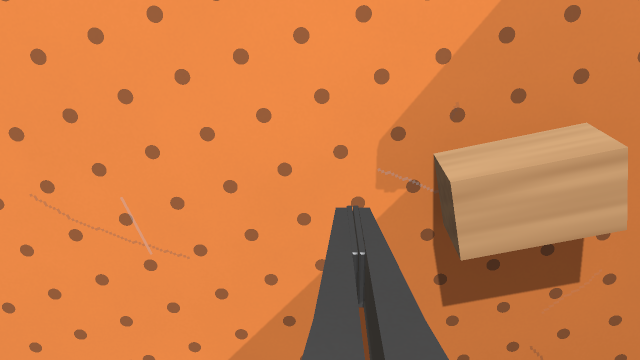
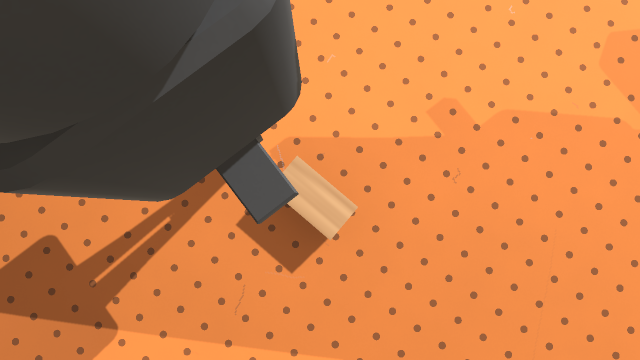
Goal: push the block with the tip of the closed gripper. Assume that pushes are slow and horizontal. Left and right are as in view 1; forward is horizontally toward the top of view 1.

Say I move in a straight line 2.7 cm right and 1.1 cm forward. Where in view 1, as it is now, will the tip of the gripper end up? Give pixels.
(468, 189)

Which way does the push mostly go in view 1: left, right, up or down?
right

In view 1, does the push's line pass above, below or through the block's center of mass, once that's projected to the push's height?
Above it

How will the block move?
It slides, and turns clockwise by about 15° (seen from above).
